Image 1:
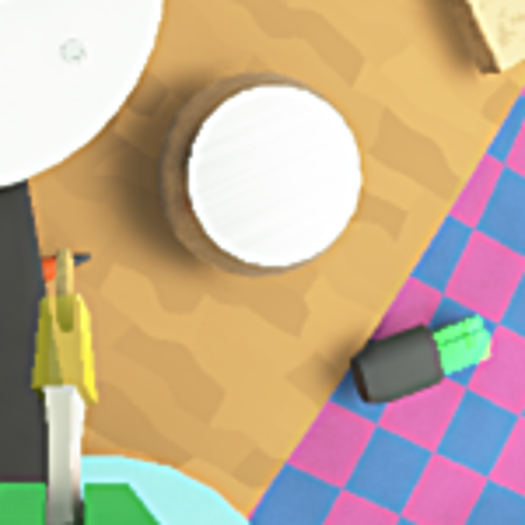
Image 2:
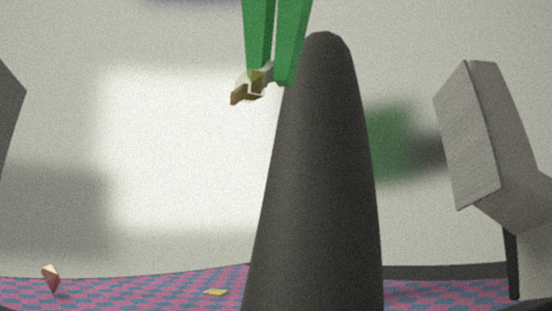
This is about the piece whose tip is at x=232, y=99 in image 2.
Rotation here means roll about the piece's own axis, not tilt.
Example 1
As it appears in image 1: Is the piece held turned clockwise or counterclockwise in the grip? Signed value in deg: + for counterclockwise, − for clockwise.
12
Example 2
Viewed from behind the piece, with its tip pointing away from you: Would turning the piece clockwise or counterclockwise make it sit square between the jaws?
clockwise
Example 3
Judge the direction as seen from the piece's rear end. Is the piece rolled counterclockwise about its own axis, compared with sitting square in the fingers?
yes
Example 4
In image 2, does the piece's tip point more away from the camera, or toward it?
toward
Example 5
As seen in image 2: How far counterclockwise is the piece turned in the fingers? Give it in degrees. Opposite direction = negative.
-12
